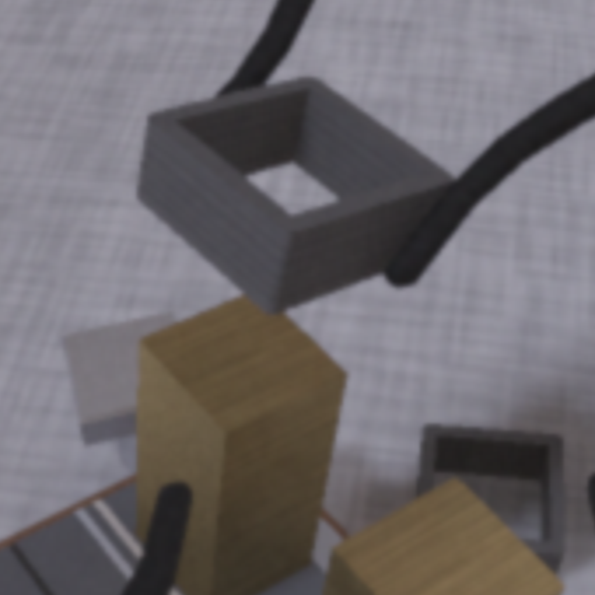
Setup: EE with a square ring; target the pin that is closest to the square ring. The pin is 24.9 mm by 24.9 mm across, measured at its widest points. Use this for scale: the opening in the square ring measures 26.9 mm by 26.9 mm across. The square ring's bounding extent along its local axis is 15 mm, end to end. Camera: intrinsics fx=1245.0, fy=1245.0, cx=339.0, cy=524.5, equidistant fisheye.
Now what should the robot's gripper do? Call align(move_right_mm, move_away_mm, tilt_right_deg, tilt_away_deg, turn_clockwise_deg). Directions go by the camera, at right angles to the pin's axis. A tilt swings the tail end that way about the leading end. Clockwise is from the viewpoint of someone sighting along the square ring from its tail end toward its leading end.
align(-3.9, -3.7, -5, -4, 3)

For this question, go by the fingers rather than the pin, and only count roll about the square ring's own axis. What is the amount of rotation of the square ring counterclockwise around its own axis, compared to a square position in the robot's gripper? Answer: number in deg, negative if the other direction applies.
-13
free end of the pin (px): x=243, y=355
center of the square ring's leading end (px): x=283, y=225
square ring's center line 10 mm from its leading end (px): x=296, y=171
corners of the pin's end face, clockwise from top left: x=138, y=338, x=258, y=287, x=348, y=373, x=225, y=432
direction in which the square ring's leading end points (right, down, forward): [-0.22, 0.66, 0.72]
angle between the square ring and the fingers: 62°
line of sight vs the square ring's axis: 56°
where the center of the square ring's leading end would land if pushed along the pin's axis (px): x=268, y=343
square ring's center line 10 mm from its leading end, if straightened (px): x=290, y=172
